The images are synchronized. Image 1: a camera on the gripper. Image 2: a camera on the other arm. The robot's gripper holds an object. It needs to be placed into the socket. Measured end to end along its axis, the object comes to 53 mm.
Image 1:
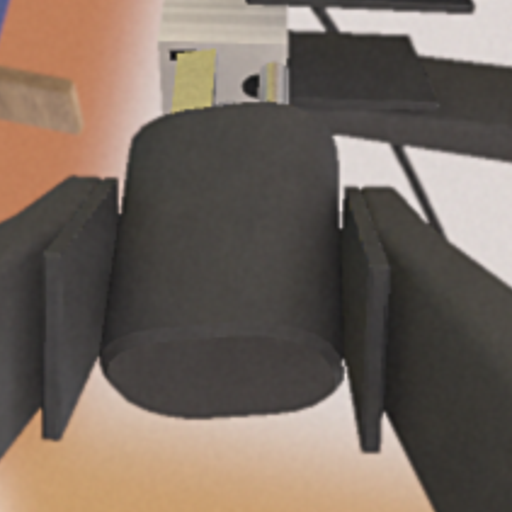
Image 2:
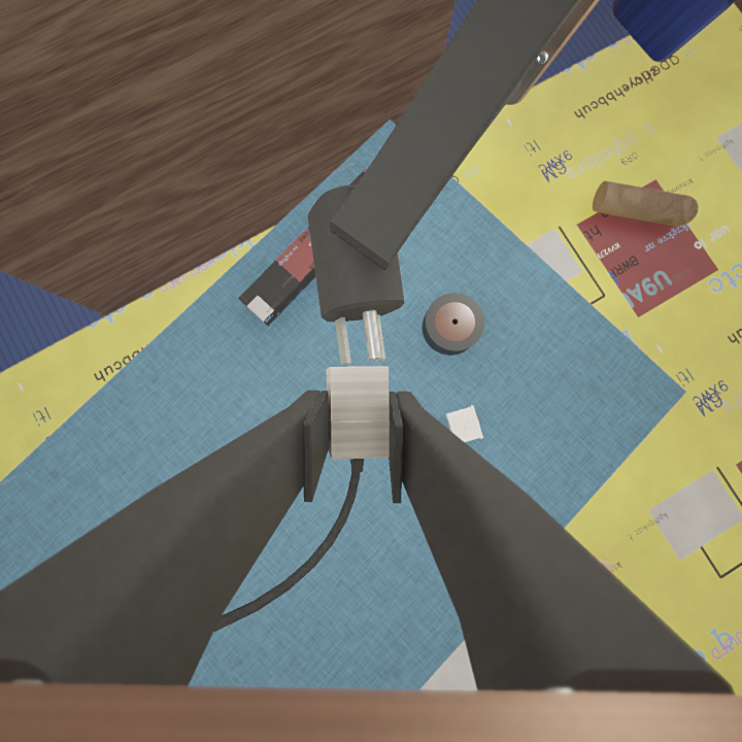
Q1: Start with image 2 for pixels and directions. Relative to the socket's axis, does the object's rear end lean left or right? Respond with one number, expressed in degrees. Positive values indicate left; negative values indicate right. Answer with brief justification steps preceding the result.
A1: Leading end at (369, 361)
30 mm back along its center line: (356, 272)
If it were straight, that would be at (367, 272)
The difference has a component of 10.5 px left
At about 2.98 px/mm, that's 10.5 / 2.98 = 3.5 mm
Its rear end leans asin(3.5 / 30) = 7° that way, so its leading end points right
So: 7
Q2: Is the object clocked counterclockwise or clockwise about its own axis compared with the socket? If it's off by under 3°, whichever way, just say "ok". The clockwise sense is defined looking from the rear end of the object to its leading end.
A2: Counterclockwise
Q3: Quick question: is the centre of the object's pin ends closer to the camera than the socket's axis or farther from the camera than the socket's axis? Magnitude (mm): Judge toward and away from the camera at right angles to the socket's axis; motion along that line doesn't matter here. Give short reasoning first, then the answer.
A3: Image 2: leading end at (369, 361), socket at (355, 367)
Image 1: leading end at (239, 74), socket at (222, 85)
Let g be the gap along the axis, d the offset away from image 2's camera, and s the offset to the right in image 2
s ≈ 4.6 mm
In image 2 it looks 2.1 mm out along the axis: 1.0 g - 0.04 d = 2.1
In image 1 it looks 2.5 mm across the axis (right is positive): -1.0 d + 0.08 s = 2.5
Solving: g = 2.0 mm, d = -2.1 mm
So: Closer, 2.1 mm
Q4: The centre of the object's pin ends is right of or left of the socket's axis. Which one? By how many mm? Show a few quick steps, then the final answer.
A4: Leading end at (369, 361), socket at (355, 367)
Gap along the axis ≈ 2.0 mm
Pushed straight in, it lands at (369, 367)
Its miss has a component of 13.6 px right
Scale that way ≈ 2.97 px/mm
Offset = 13.6 / 2.97 = 4.6 mm
So: Right, 4.6 mm
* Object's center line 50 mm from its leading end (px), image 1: (222, 356)
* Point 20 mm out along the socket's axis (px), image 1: (216, 172)
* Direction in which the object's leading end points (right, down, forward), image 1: [0.04, -0.75, 0.66]
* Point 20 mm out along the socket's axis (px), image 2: (354, 309)
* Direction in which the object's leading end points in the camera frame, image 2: [0.14, 0.99, -0.02]
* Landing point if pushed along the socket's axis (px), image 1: (239, 66)
